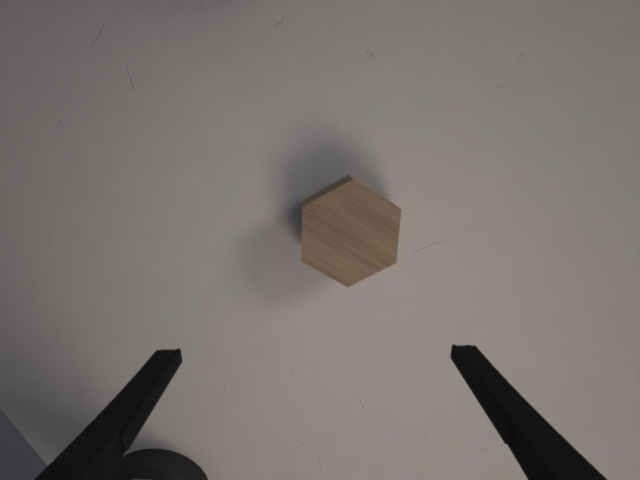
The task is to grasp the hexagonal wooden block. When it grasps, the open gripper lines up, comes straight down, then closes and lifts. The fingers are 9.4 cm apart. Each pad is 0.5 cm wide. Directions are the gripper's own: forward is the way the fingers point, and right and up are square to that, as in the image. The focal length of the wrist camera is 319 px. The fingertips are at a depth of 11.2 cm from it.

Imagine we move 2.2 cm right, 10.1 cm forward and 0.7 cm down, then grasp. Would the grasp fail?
Yes

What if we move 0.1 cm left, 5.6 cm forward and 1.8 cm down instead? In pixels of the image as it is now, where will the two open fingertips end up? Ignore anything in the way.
(227, 317) and (403, 314)

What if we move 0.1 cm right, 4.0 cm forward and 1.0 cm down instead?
(219, 320) and (415, 317)
